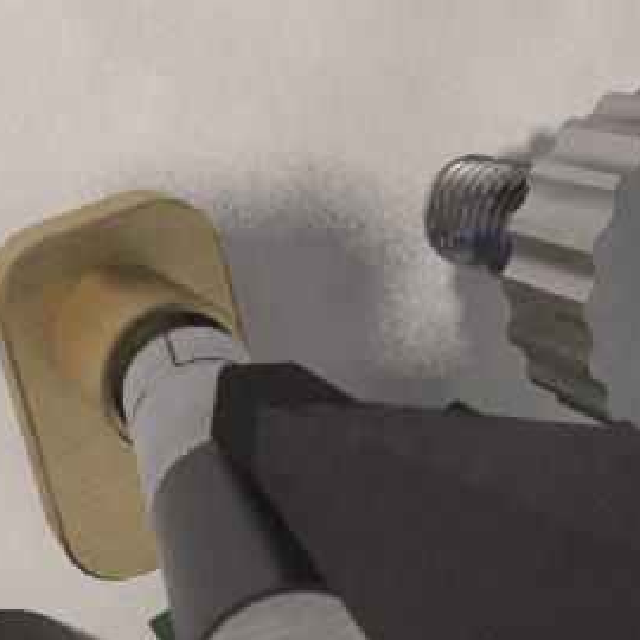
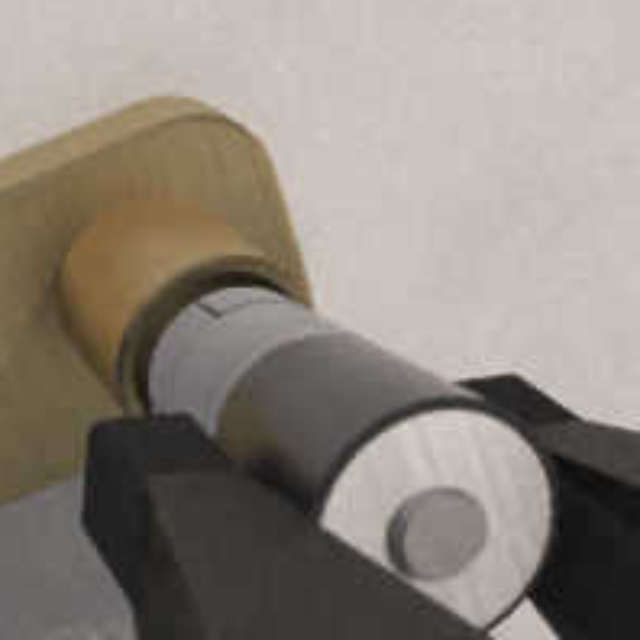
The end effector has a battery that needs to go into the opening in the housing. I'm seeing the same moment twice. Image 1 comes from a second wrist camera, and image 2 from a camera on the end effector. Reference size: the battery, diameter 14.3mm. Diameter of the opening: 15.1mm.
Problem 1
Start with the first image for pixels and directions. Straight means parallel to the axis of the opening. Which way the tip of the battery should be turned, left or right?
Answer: It should be turned to the left.
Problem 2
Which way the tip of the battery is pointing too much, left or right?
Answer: It points too much to the right.
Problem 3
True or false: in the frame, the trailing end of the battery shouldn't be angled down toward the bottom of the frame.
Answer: True
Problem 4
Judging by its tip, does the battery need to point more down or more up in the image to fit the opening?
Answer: down
